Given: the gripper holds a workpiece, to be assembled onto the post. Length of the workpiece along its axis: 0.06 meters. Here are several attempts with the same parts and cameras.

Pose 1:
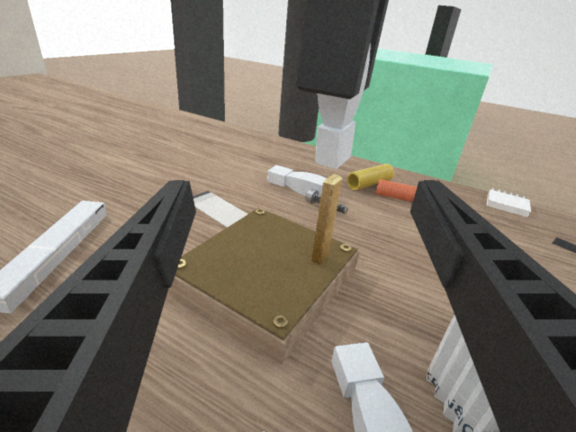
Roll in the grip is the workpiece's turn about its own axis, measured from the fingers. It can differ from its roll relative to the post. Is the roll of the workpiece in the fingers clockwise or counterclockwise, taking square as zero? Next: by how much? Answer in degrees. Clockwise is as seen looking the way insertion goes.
clockwise, 14°
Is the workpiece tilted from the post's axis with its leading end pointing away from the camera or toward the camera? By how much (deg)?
away, 5°
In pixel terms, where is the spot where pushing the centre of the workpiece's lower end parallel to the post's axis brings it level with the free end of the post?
(329,180)

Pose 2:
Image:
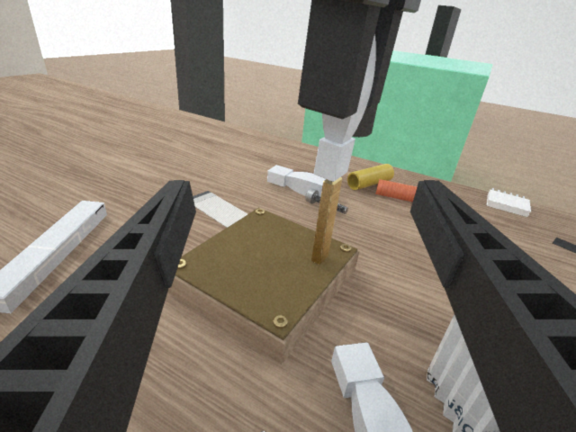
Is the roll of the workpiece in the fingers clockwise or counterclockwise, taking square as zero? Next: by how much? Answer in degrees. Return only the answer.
0°
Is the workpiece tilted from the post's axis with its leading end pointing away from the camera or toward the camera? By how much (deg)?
0°
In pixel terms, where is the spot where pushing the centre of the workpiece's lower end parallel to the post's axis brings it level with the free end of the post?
(330,177)
